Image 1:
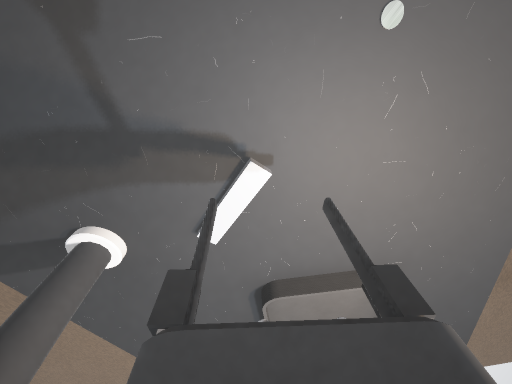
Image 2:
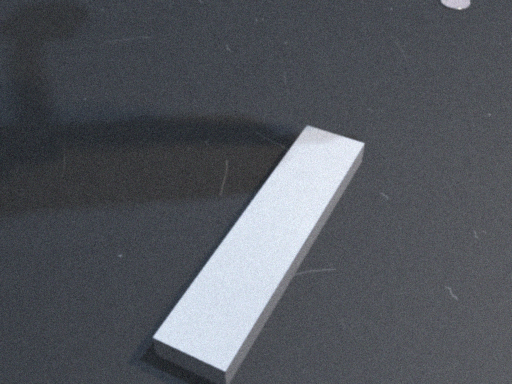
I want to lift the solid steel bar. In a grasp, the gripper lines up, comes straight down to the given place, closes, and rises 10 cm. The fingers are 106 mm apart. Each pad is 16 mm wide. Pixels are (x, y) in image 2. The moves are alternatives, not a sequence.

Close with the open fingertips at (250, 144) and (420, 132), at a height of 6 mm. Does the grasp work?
No

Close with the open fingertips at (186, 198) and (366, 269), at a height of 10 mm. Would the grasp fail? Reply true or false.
false

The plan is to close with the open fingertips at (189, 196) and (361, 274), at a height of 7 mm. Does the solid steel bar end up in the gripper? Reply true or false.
true
